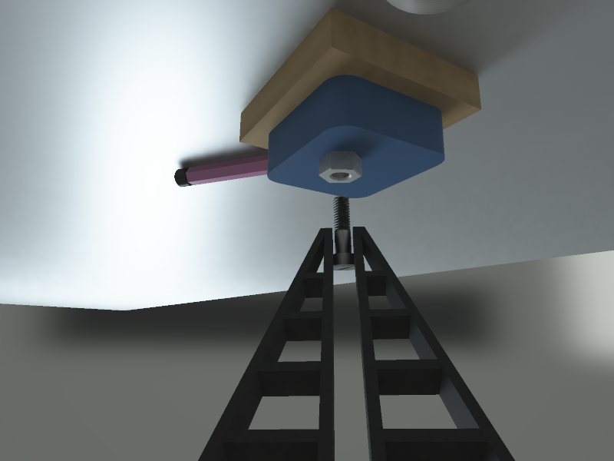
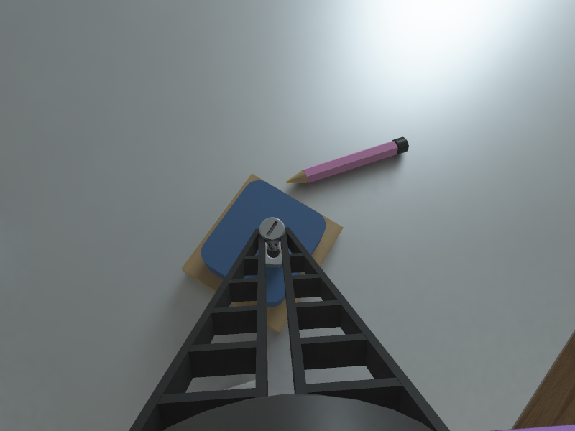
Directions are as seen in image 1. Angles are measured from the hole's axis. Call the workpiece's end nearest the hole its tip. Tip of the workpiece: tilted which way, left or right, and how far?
2° to the left
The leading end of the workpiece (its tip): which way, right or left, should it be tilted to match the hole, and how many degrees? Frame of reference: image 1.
Right, 2°
